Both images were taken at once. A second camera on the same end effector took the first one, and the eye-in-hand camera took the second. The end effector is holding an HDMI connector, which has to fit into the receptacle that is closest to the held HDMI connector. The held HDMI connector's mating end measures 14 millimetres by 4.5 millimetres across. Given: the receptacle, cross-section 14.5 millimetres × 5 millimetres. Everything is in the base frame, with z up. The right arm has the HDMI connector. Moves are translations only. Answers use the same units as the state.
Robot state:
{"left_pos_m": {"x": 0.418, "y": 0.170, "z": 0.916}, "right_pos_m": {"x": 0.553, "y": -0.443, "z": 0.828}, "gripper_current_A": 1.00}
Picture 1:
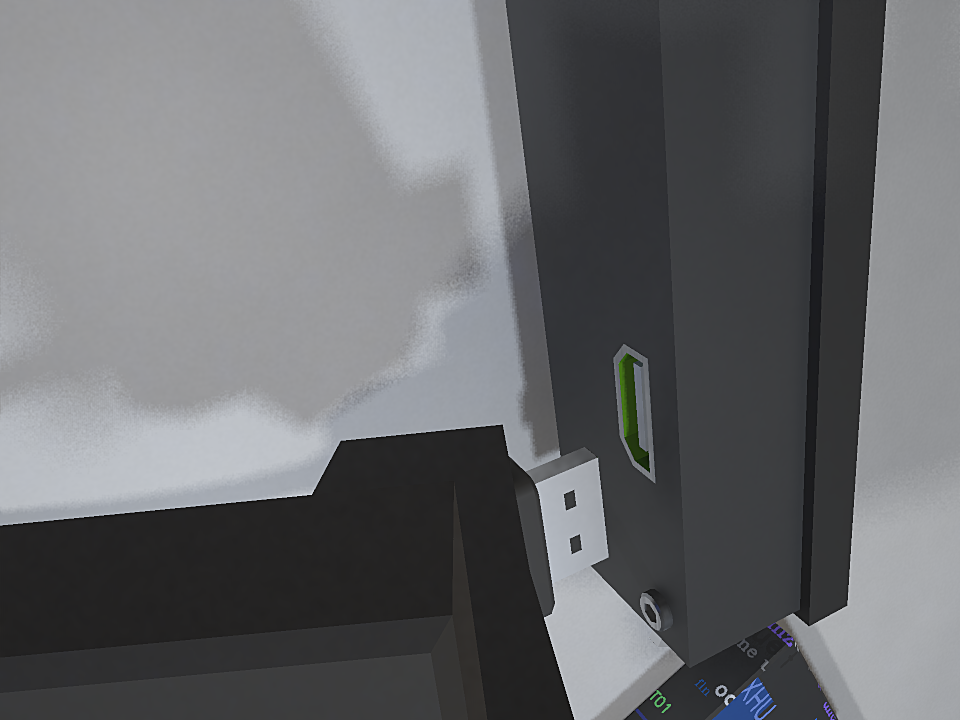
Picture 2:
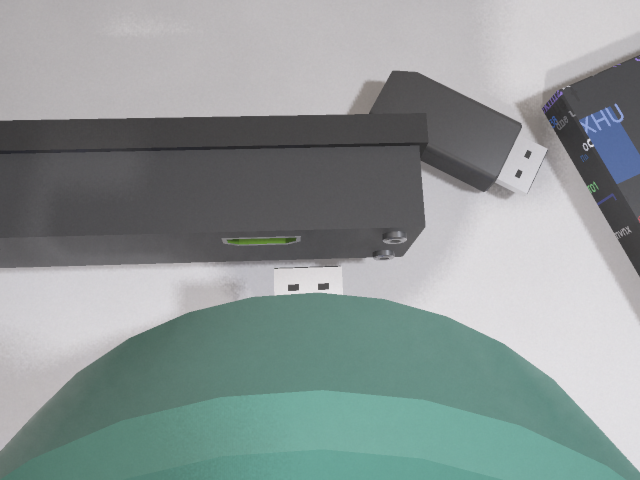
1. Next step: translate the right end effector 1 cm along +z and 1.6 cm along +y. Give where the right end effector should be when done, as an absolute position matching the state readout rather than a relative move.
{"x": 0.553, "y": -0.427, "z": 0.838}
